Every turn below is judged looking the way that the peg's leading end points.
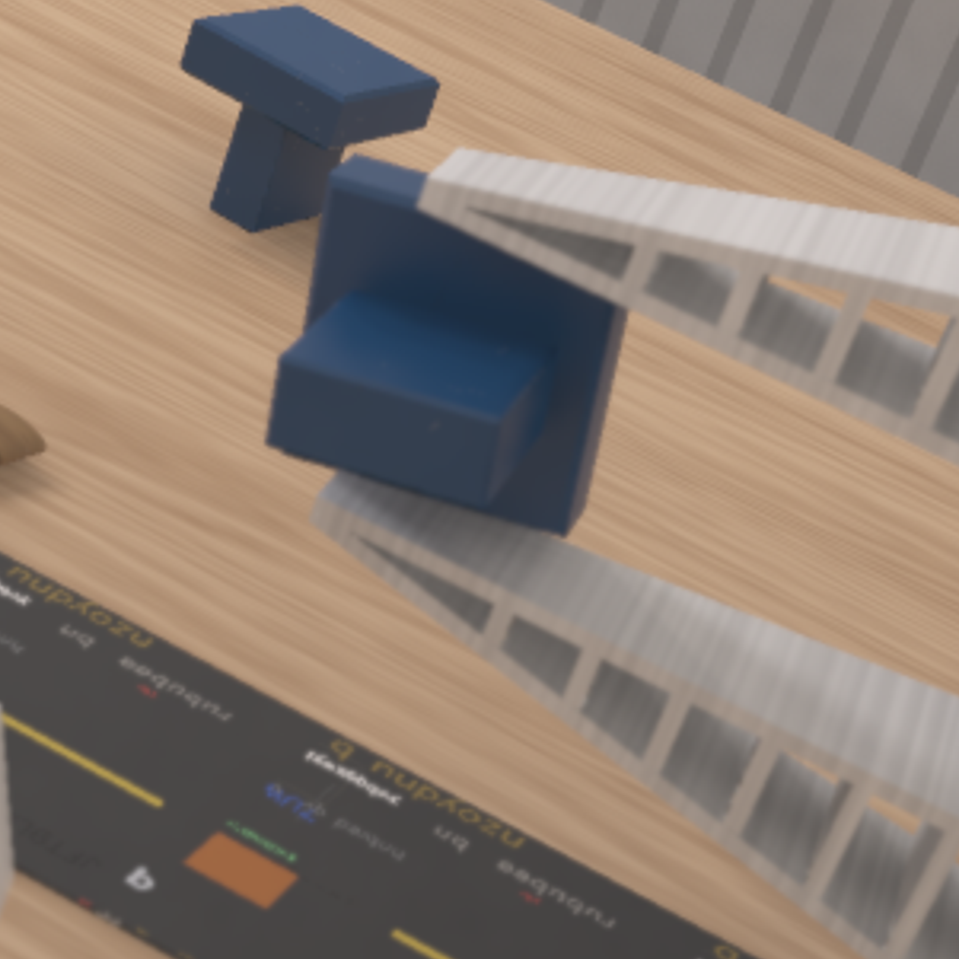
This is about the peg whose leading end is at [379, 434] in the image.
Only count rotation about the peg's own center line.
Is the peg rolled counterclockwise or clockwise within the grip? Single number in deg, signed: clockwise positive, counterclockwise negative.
9
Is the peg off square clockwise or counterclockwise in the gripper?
clockwise
